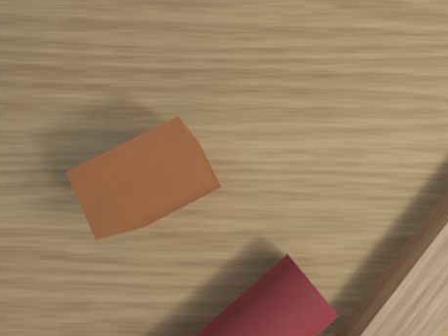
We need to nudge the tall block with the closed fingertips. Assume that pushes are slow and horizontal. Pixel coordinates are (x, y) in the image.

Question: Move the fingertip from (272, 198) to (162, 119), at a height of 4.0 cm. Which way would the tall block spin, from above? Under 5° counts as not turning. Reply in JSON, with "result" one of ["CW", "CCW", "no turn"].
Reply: {"result": "CCW"}
